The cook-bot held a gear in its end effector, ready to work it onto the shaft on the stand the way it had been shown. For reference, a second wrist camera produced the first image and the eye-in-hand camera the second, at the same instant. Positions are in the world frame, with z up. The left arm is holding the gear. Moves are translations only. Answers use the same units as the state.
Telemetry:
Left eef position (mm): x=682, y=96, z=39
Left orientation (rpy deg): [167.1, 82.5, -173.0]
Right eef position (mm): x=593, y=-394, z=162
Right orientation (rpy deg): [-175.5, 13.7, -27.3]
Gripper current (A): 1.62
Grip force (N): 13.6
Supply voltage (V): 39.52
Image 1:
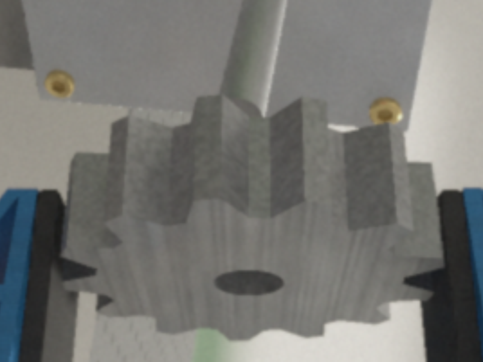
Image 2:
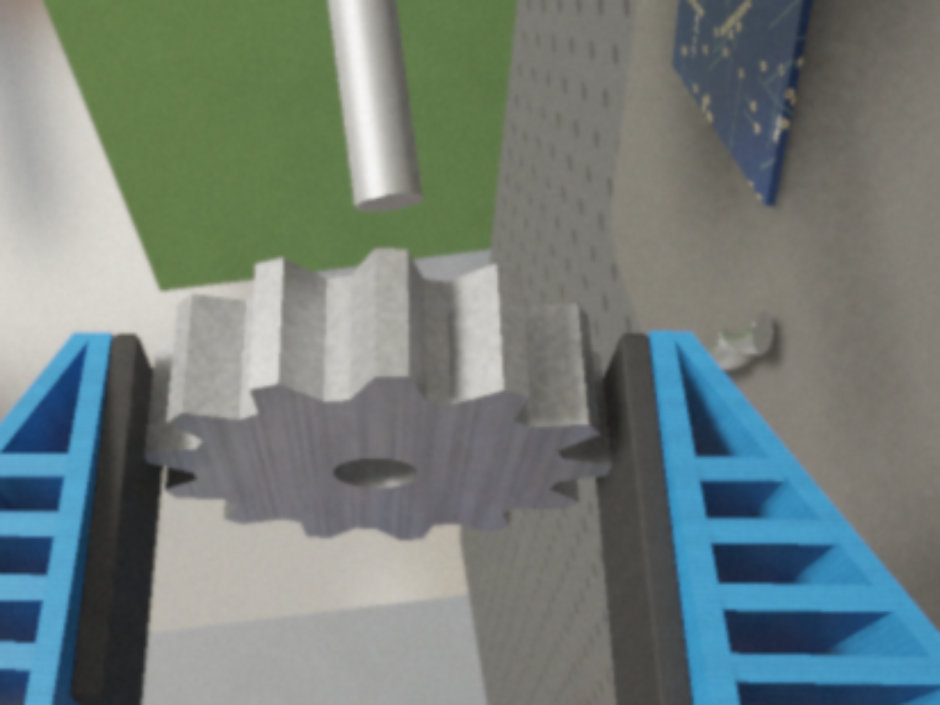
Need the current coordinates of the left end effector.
x=682, y=96, z=39
